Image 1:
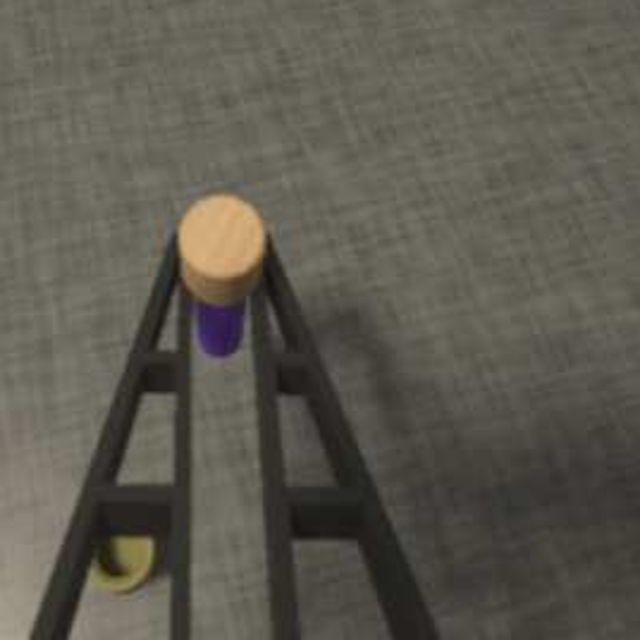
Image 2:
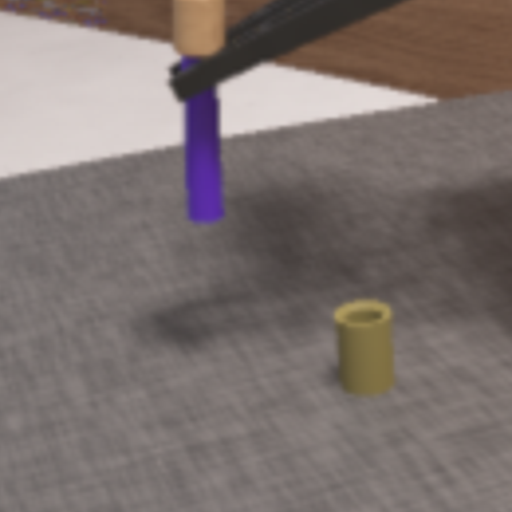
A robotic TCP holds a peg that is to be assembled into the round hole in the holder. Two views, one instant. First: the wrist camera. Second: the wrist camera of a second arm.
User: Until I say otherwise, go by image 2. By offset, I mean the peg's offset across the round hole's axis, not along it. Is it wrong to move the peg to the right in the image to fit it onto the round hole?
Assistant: No
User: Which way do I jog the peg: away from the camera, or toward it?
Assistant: toward
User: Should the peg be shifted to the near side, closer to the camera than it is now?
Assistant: Yes
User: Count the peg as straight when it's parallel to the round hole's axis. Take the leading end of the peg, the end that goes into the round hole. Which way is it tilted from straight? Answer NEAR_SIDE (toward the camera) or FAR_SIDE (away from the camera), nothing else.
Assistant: FAR_SIDE
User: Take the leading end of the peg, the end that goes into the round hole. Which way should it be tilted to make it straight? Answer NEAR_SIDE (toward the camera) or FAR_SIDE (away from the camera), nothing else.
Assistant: NEAR_SIDE
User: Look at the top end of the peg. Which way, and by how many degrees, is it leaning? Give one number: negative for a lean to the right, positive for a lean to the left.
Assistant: -2°
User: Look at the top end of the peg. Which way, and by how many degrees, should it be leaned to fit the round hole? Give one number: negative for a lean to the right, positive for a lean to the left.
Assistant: +2°
